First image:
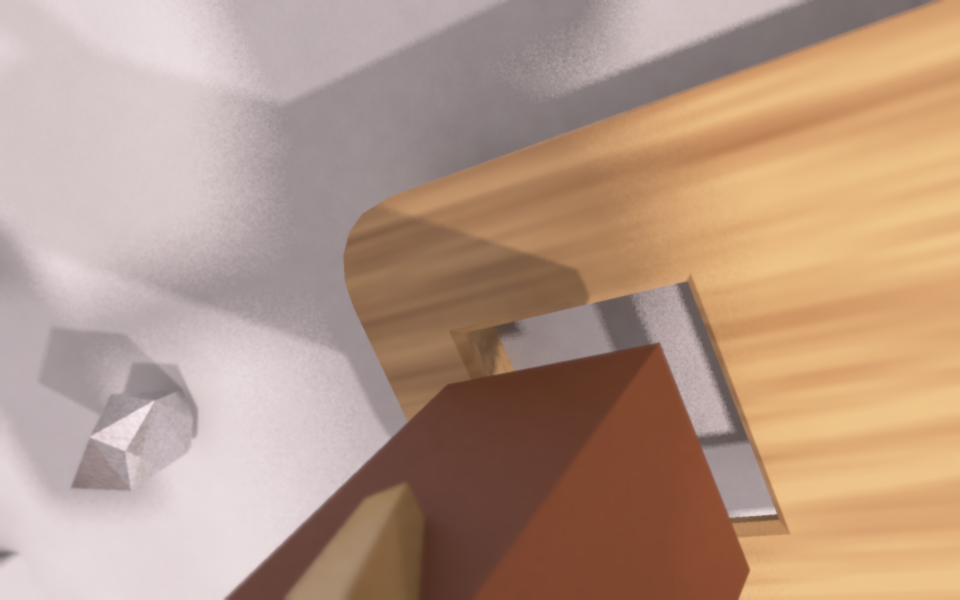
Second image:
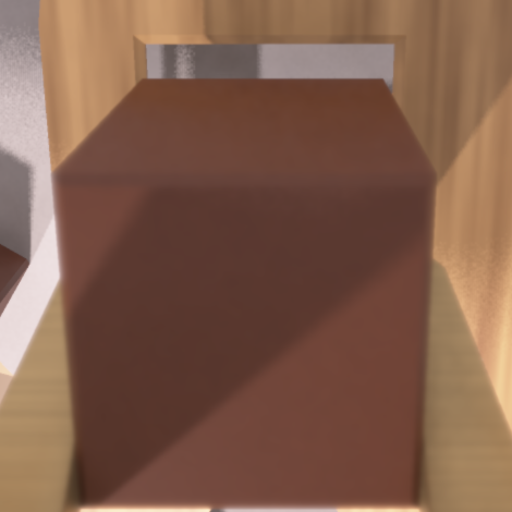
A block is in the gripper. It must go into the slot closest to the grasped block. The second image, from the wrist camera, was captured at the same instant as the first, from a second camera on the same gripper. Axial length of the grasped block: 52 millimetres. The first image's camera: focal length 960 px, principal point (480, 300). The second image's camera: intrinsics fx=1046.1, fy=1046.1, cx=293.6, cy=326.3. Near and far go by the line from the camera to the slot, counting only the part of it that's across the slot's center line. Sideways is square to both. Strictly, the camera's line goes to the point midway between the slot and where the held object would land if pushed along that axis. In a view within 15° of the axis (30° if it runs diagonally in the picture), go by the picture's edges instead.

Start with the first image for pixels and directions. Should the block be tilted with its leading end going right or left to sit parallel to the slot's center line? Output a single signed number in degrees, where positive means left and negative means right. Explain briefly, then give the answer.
Leading end at (594, 469)
20 mm back along its center line: (521, 575)
If it were straight, that would be at (521, 575)
The difference has a component of 0.0 px left
At about 9.96 px/mm, that's 0.0 / 9.96 = 0.0 mm
Its tail end leans asin(0.0 / 20) = 0° that way
So: 0
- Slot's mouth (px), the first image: (611, 427)
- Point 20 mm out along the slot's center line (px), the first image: (545, 519)
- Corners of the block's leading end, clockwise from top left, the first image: (458, 385), (658, 346), (742, 559), (542, 569)
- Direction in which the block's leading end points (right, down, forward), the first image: [0.47, -0.41, 0.79]
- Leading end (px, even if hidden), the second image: (264, 194)
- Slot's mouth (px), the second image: (270, 169)
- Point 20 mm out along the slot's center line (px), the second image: (267, 207)
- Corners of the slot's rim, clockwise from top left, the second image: (143, 44), (395, 44), (387, 284), (155, 284)
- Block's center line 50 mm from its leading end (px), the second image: (247, 343)
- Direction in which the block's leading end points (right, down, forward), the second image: [0.00, -0.36, 0.93]
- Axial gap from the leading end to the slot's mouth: 9.0 mm
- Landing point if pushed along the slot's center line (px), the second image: (265, 178)
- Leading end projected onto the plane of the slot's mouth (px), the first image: (621, 430)
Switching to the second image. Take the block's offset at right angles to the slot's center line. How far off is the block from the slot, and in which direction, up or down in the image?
1.2 mm down
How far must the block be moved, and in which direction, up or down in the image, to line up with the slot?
1.2 mm up
